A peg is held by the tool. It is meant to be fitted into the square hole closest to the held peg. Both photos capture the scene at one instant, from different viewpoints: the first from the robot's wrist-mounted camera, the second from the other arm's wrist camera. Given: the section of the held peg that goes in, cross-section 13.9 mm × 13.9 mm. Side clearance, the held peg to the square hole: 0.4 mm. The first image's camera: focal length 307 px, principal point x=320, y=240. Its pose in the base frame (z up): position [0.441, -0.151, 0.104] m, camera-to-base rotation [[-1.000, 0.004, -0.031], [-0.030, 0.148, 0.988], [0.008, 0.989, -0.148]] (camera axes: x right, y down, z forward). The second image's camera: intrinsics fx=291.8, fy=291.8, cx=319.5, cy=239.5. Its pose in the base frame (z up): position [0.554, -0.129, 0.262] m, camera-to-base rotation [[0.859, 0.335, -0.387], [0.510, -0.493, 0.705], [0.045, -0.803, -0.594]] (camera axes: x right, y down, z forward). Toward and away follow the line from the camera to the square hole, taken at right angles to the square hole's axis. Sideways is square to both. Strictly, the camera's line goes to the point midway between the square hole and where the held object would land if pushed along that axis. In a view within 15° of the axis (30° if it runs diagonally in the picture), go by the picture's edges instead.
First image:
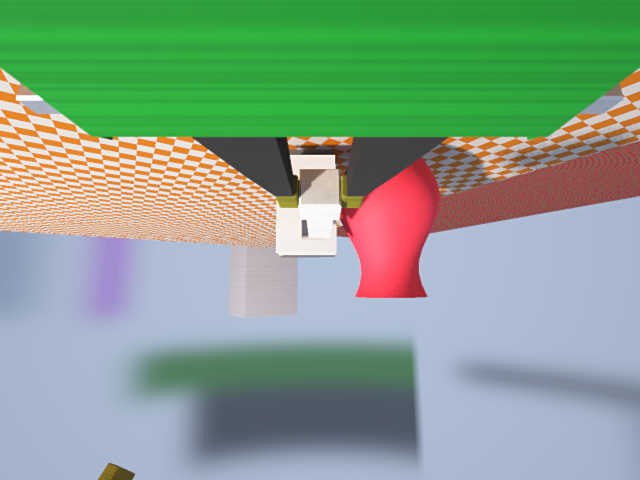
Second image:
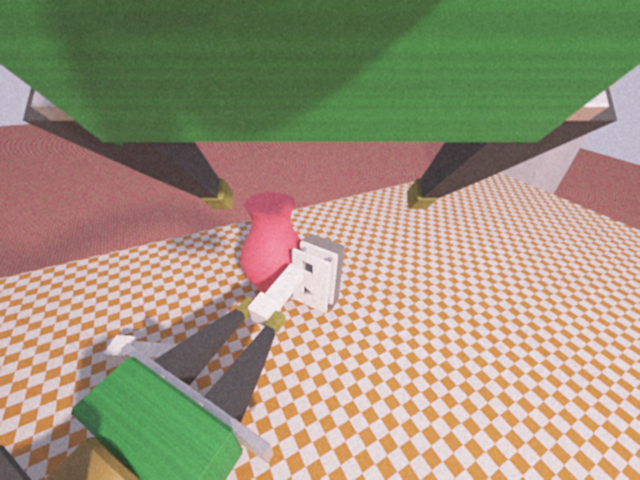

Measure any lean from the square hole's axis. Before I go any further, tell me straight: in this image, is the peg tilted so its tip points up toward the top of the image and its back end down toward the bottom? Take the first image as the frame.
No
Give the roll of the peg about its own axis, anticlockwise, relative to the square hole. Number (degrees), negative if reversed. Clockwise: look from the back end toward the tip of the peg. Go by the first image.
-0.5
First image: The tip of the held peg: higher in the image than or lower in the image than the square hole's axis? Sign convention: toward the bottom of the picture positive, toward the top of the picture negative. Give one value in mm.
+0.6
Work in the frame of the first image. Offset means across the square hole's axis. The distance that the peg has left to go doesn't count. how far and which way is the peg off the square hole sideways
5.1 mm right
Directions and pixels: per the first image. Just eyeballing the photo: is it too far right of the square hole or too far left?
It's too far right.
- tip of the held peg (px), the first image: x=319, y=227
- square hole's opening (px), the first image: x=312, y=229
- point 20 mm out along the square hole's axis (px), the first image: x=311, y=223
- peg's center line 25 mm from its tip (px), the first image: x=319, y=214
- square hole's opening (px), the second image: x=306, y=268
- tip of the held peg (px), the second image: x=297, y=270
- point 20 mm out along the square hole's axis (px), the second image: x=295, y=280
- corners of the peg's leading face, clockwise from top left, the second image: x=291, y=263, x=303, y=268, x=303, y=278, x=292, y=272
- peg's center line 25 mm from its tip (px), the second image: x=282, y=288
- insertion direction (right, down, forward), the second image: [0.48, -0.50, 0.72]
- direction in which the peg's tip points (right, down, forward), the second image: [0.49, -0.60, 0.63]
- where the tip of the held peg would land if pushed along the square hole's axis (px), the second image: x=302, y=265
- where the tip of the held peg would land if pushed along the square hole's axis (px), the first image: x=319, y=230
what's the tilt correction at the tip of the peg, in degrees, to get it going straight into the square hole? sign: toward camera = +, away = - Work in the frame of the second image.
-6.5°
